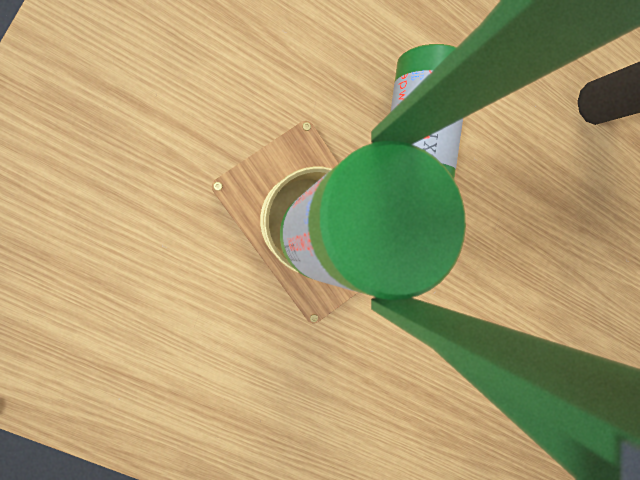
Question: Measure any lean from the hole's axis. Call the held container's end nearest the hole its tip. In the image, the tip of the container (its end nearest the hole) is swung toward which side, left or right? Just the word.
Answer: left
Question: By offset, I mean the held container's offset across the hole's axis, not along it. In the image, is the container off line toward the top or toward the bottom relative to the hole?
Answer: Toward the bottom
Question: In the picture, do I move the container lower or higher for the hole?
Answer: Move it higher in the picture.
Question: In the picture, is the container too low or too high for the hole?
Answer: It's too low in the picture.
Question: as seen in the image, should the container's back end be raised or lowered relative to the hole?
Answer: it should be lowered.
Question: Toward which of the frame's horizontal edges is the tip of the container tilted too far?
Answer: Toward the bottom edge
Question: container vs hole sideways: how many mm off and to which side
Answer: 1.5 mm, right
